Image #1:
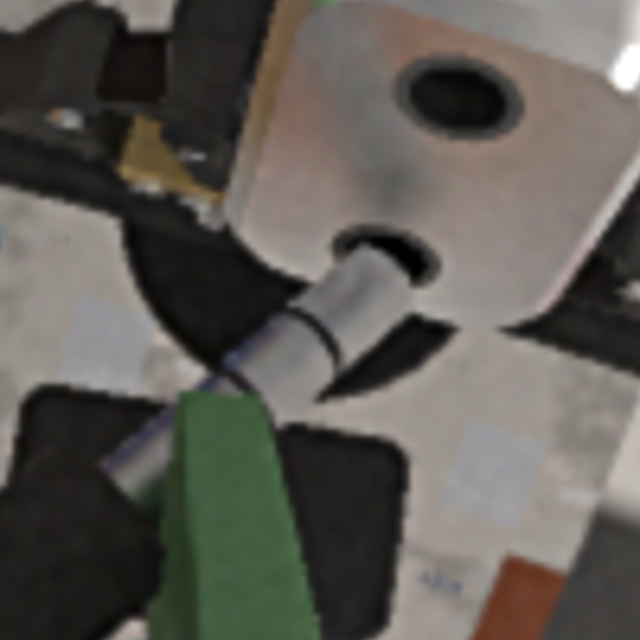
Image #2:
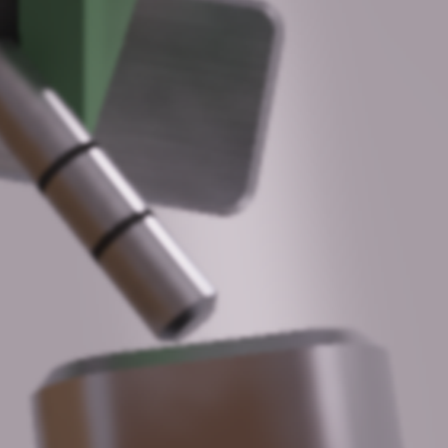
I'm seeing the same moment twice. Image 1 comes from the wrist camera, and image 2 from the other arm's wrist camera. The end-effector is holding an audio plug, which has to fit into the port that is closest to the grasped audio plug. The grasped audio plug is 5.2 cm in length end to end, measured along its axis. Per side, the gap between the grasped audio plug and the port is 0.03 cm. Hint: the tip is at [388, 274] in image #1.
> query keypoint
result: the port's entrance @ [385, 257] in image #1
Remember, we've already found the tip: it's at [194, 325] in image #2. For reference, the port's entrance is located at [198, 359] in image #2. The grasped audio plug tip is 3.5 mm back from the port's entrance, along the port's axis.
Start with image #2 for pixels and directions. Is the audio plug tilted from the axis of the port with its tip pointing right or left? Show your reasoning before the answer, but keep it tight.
Tip at [194, 325]
20 mm back along its center line: [48, 143]
If it were straight, that would be at [164, 96]
The difference has a component of 120.9 px left
At about 11.85 px/mm, that's 120.9 / 11.85 = 10.2 mm
Its rear end leans asin(10.2 / 20) = 31° that way, so its tip points right
Answer: Right
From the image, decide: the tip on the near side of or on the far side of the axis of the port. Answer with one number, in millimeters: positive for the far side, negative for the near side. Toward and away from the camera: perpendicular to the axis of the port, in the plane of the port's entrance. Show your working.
Image #2: tip at [194, 325], port at [198, 359]
Image #1: tip at [388, 274], port at [385, 257]
Let g be the gap along the axis, d the offset away from image #2's camera, and s the offset to the right in image #2
s ≈ 0.0 mm
In image #2 it looks 2.8 mm out along the axis: 0.98 g - 0.2 d = 2.8
In image #1 it looks 1.2 mm out along the axis: 0.83 g - 0.54 d + 0.09 s = 1.2
Solving: g = 3.5 mm, d = 3.2 mm
Answer: 3.2
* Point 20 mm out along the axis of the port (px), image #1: [335, 478]
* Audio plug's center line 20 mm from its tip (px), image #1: [209, 430]
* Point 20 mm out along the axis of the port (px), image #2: [168, 122]
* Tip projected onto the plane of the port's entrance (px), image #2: [199, 367]
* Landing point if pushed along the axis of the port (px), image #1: [396, 238]
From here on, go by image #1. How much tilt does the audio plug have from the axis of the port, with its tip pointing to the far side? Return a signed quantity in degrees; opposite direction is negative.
5
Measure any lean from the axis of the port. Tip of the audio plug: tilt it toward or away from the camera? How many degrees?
Toward, 5°
